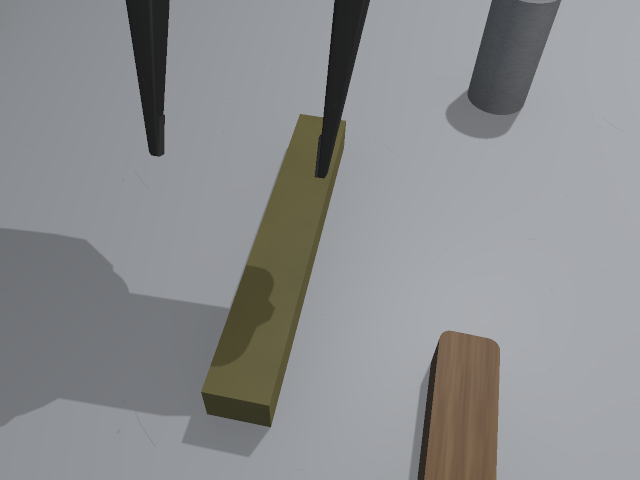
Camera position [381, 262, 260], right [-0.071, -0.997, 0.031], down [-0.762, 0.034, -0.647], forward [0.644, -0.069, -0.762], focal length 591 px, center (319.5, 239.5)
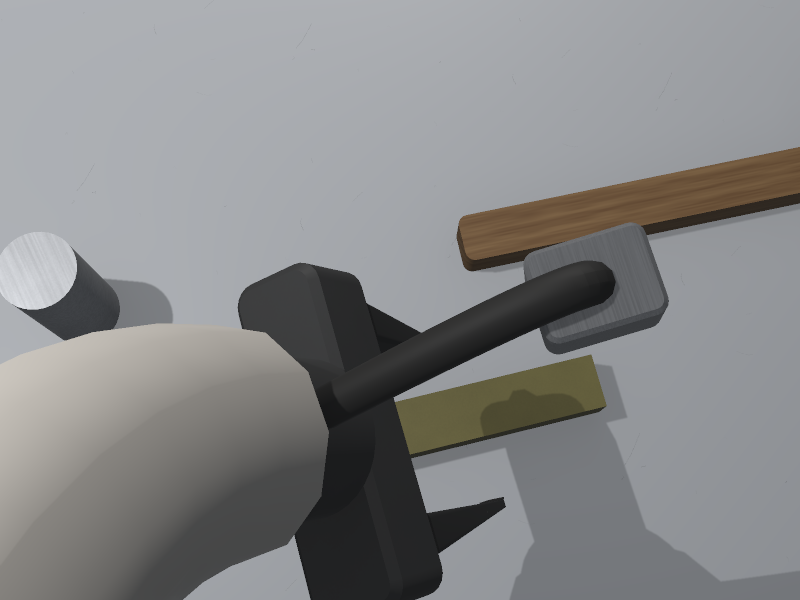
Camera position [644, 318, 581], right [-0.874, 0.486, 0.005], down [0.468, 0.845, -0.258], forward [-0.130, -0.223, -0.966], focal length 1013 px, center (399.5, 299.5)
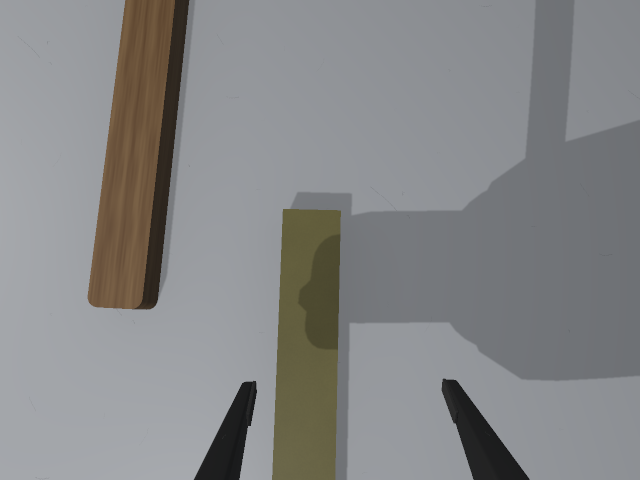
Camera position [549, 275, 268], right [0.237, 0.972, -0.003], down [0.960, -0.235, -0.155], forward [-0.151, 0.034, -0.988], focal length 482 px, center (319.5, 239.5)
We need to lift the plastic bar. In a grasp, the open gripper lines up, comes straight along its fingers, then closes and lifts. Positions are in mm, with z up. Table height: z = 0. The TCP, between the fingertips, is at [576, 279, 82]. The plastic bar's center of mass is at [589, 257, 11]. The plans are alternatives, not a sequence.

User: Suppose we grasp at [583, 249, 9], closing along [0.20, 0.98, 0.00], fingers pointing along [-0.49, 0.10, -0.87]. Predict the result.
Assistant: It's held firmly, and lifts cleanly.

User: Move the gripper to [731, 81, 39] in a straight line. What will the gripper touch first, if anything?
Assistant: The solid steel cylinder

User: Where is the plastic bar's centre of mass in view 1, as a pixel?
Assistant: [287, 243]

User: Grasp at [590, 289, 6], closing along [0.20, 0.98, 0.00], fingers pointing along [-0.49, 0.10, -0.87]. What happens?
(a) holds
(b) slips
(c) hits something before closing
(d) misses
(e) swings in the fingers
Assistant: c

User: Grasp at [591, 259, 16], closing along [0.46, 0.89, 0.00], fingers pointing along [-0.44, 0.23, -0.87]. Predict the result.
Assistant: It's held firmly, and lifts cleanly.

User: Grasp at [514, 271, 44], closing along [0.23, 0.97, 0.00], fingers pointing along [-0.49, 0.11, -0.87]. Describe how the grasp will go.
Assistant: The fingers miss it, and close on air.
